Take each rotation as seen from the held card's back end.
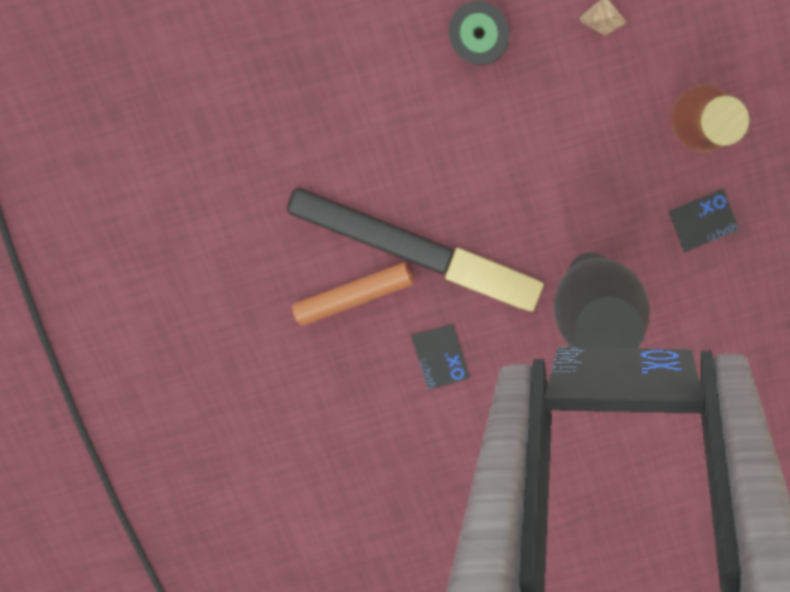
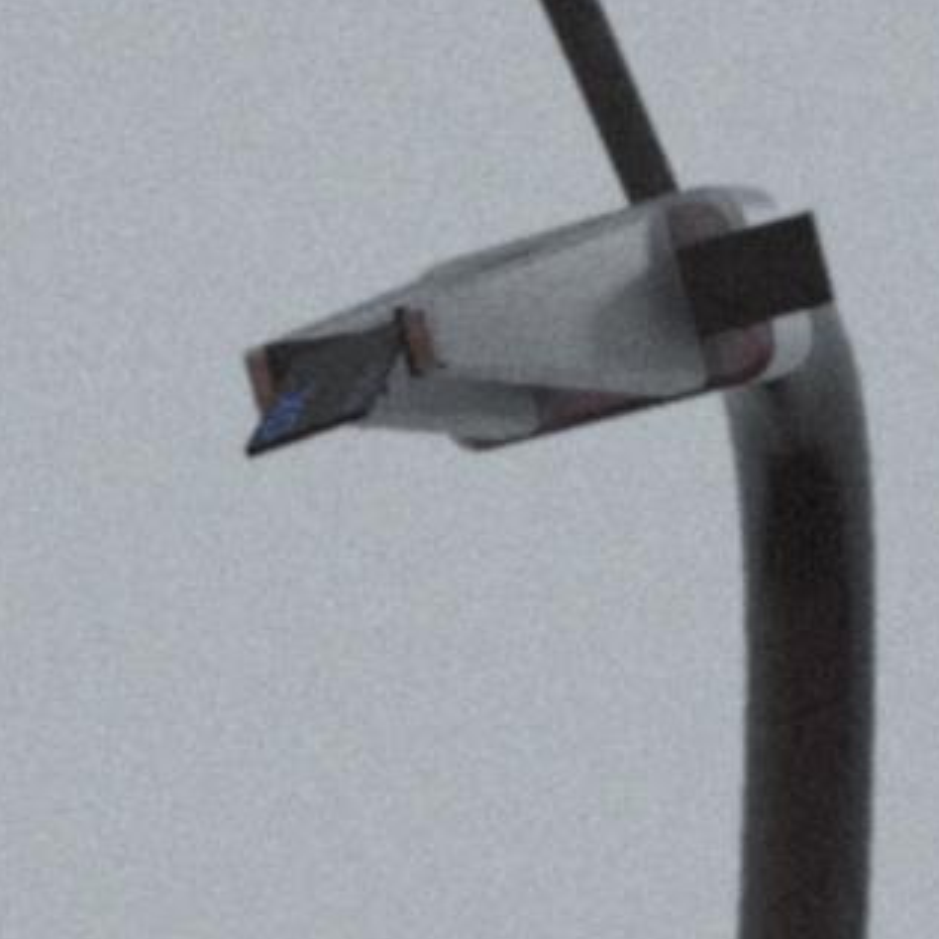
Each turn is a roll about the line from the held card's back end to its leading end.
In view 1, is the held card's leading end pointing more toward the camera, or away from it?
away
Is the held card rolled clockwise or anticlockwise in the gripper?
clockwise
